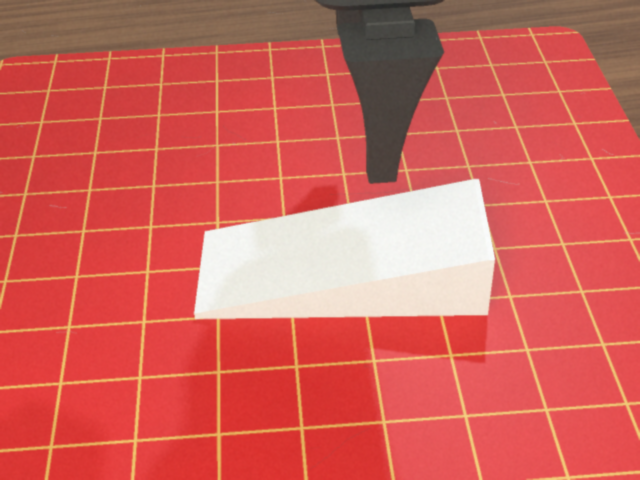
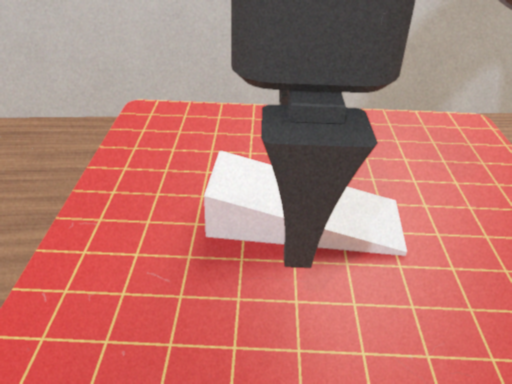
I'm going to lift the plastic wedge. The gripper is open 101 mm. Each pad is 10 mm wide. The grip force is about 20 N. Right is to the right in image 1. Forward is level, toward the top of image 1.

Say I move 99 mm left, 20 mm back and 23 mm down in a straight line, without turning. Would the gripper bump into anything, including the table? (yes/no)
no
